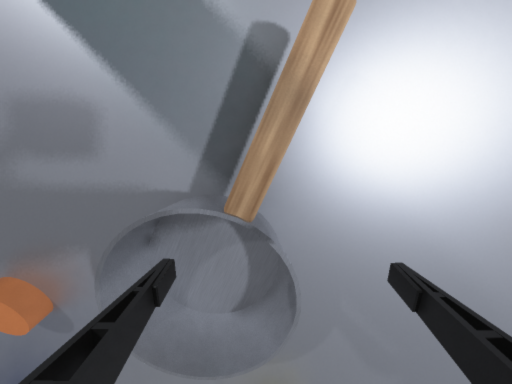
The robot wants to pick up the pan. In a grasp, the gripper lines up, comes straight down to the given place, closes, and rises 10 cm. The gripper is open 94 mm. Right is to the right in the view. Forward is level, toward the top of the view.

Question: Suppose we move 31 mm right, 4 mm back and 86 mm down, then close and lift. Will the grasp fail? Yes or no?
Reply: Yes

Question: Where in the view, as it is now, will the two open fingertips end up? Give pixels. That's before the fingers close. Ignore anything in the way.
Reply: (252, 209) and (369, 211)
